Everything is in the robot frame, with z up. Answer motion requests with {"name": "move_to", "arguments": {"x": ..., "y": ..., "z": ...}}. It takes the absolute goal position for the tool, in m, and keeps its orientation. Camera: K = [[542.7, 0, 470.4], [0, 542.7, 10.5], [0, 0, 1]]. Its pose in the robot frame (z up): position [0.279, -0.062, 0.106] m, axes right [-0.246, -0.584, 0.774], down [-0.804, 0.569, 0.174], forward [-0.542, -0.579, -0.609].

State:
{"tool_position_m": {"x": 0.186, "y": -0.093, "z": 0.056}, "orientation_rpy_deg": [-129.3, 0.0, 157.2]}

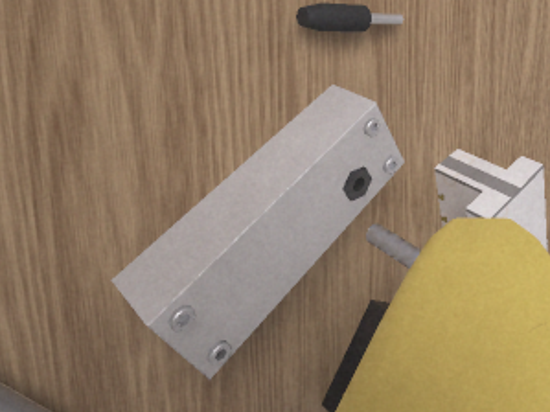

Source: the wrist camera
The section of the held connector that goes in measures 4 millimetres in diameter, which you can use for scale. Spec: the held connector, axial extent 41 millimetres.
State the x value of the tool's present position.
0.186 m
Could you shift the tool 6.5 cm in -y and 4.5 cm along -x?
{"name": "move_to", "arguments": {"x": 0.141, "y": -0.158, "z": 0.056}}
